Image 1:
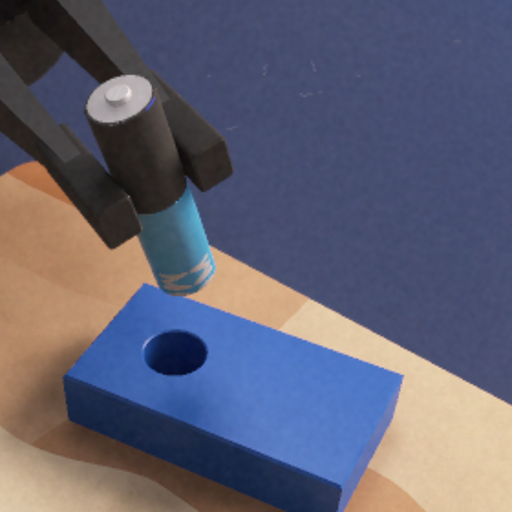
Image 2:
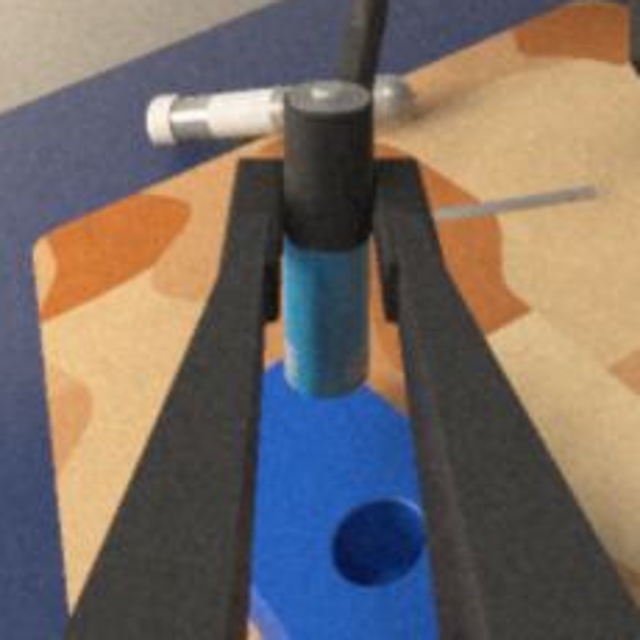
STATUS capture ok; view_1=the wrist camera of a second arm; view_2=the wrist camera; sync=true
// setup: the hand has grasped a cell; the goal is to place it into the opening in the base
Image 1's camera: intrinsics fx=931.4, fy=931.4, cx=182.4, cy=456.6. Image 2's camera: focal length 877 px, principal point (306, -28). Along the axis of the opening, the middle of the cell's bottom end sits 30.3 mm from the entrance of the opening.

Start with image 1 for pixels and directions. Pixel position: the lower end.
(185, 273)
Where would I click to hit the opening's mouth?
(174, 352)
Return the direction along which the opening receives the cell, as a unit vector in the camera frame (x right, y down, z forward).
[0.00, 0.63, 0.77]
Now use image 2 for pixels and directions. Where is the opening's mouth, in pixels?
(378, 539)
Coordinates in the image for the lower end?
(327, 371)
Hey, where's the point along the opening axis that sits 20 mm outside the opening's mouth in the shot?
(346, 445)
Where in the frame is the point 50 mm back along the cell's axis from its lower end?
(328, 95)
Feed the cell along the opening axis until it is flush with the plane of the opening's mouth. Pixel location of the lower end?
(375, 511)
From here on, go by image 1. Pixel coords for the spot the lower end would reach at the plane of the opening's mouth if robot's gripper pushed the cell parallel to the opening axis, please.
(185, 365)
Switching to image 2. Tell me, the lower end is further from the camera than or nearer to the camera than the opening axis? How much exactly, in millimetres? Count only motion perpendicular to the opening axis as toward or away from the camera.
Further, 6 mm
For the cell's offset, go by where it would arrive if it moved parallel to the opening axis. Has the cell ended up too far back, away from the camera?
Yes
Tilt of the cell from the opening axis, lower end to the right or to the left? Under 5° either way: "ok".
Left
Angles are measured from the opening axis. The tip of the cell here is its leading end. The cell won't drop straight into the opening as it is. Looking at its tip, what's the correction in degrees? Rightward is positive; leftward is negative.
+17°
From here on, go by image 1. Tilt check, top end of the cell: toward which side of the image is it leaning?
Left
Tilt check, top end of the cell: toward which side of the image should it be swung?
Right
